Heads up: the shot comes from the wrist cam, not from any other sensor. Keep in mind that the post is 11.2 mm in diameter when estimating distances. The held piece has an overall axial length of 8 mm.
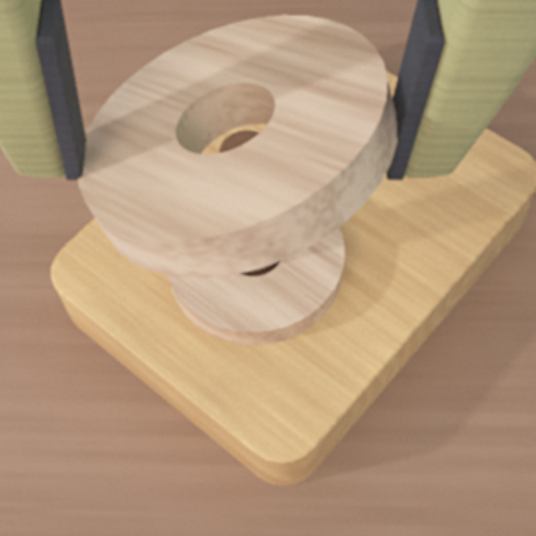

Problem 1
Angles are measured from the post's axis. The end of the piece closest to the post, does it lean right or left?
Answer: It leans right.
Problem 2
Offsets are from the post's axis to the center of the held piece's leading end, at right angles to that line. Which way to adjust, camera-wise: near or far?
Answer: Far.
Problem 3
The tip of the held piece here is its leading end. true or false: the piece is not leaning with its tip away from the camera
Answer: true
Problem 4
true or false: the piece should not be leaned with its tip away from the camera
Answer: false
